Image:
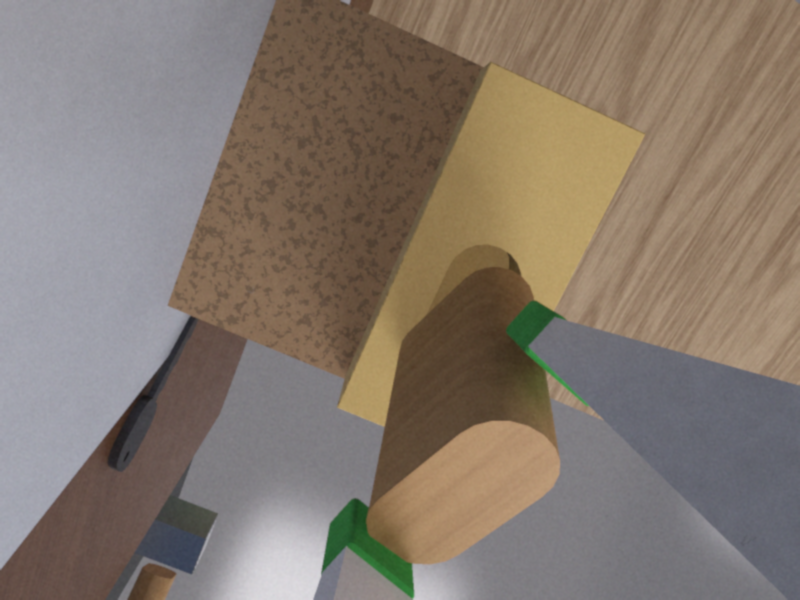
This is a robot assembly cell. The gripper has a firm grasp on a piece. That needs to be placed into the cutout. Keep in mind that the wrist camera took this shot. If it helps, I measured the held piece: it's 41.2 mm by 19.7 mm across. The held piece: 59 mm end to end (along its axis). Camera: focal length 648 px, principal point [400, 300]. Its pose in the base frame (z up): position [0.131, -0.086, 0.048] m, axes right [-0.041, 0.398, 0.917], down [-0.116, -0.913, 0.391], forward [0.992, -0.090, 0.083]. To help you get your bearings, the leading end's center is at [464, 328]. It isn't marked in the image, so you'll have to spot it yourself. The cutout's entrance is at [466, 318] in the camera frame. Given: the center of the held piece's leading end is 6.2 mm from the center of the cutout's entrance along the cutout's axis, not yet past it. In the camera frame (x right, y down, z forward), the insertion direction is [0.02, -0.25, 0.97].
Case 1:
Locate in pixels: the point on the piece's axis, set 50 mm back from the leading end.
[459, 463]
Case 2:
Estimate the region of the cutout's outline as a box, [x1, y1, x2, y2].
[412, 245, 521, 387]
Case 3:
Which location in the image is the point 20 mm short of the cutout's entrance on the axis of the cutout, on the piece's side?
[472, 341]
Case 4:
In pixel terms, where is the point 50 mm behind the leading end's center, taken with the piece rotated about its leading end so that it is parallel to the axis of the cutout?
[485, 409]
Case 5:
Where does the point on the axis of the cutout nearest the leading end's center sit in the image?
[467, 324]
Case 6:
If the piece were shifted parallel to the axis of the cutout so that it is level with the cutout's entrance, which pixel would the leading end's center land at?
[462, 322]
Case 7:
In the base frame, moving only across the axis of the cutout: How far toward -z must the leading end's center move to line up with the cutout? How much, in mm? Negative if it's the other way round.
-0.4
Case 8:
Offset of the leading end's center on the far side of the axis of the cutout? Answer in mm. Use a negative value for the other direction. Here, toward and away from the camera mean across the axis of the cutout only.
0.8
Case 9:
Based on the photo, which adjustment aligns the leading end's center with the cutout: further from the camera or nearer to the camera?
Nearer
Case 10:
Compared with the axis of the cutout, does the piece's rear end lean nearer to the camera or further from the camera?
Further
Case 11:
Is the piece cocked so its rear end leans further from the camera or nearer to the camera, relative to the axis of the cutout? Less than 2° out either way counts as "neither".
Further
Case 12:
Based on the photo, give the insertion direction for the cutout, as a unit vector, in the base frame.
[0.99, 0.15, 0.00]
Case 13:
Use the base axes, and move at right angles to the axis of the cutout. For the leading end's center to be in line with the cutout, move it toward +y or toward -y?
+y
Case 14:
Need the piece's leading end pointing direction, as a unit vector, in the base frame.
[0.92, 0.40, -0.02]
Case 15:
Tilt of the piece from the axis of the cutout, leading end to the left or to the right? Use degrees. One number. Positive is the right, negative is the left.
8.5
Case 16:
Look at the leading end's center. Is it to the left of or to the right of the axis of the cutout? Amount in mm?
Left, 1.1 mm
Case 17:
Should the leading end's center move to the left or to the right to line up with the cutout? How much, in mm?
Right, 1.1 mm
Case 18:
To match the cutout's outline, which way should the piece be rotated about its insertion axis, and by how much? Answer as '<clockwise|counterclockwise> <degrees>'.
counterclockwise 17.6
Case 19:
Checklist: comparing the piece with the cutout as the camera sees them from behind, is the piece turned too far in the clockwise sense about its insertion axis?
Yes
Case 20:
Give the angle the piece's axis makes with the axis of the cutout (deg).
14.7°
